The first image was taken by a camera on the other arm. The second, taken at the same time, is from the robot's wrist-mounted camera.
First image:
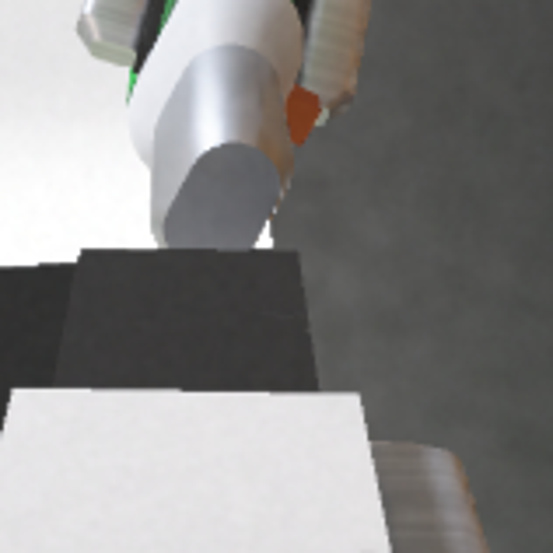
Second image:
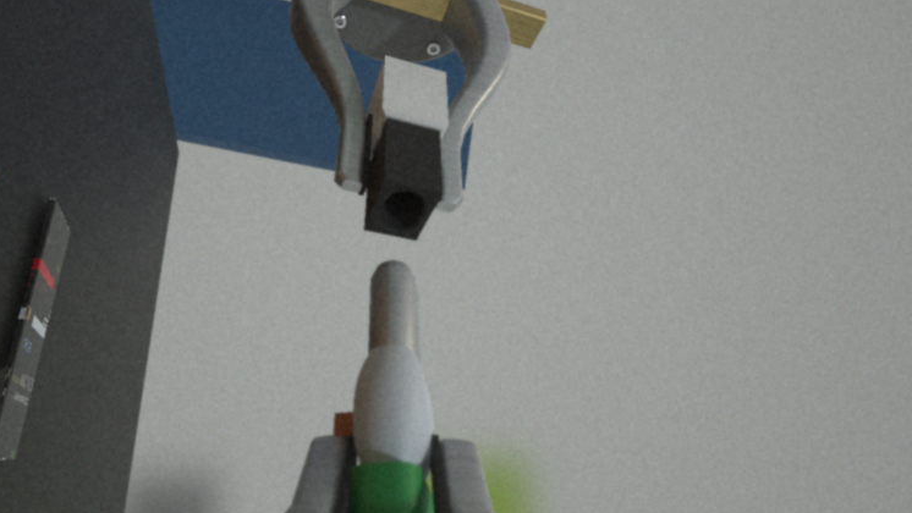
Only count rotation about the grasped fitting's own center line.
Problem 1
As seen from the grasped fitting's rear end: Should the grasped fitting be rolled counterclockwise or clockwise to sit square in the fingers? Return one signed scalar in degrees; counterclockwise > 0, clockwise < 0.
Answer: -10
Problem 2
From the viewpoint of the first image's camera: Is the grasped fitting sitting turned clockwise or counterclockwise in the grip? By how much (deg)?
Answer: 10° clockwise
